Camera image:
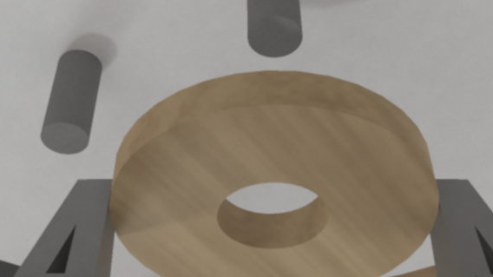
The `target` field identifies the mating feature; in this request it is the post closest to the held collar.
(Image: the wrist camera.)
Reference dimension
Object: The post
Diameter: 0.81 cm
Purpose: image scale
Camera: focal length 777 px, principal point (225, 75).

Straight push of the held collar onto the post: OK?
Yes. It's lined up and straight, so push it straight on.
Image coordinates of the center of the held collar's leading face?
(271, 181)
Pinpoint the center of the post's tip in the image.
(275, 37)
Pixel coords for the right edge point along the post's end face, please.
(302, 36)
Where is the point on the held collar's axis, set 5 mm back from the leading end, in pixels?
(272, 215)
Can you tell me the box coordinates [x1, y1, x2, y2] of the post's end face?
[247, 16, 302, 57]
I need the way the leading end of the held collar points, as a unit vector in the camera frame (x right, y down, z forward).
[0.01, -0.70, 0.72]
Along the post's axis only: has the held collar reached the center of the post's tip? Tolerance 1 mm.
No
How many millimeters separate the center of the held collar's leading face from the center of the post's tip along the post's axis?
26.7 mm
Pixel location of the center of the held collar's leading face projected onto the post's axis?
(282, 181)
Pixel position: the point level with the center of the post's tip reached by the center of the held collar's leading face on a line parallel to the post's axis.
(266, 37)
